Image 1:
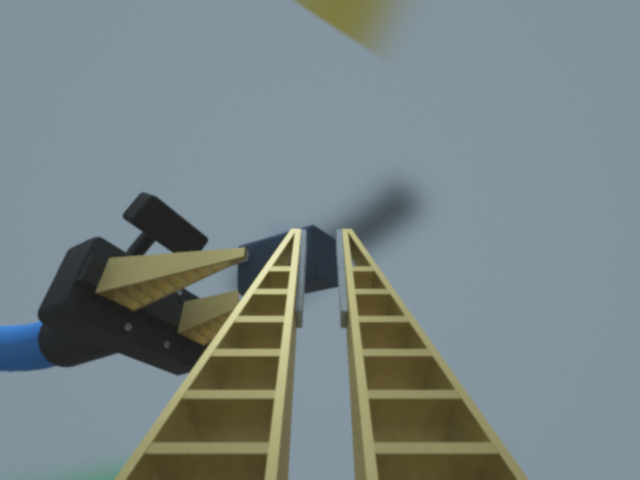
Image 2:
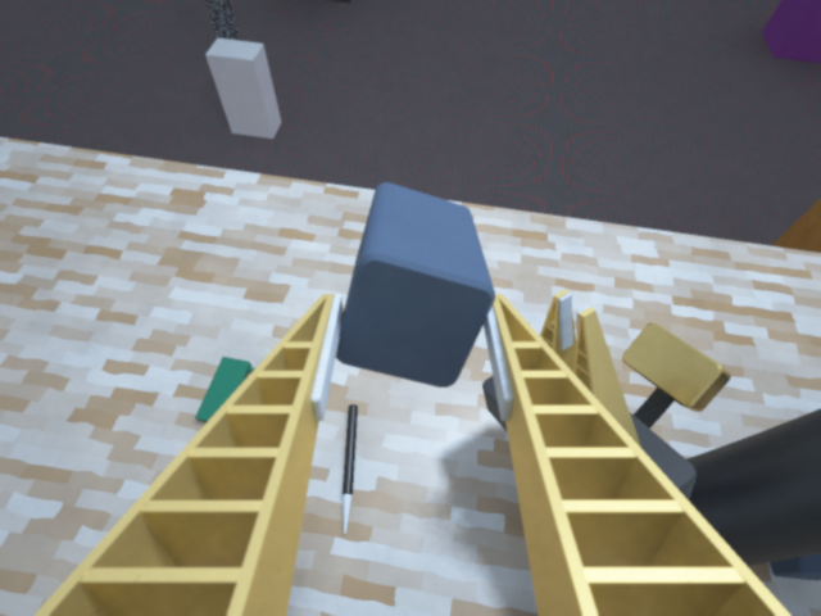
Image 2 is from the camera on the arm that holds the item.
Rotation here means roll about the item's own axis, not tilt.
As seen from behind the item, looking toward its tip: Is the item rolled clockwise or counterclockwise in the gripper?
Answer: Clockwise
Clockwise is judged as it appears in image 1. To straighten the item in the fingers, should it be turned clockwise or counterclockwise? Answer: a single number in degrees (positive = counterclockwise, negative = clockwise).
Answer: -17.4
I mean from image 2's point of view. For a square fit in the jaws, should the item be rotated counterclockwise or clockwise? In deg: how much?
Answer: 17.4° counterclockwise
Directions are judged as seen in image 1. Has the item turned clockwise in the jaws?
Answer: No
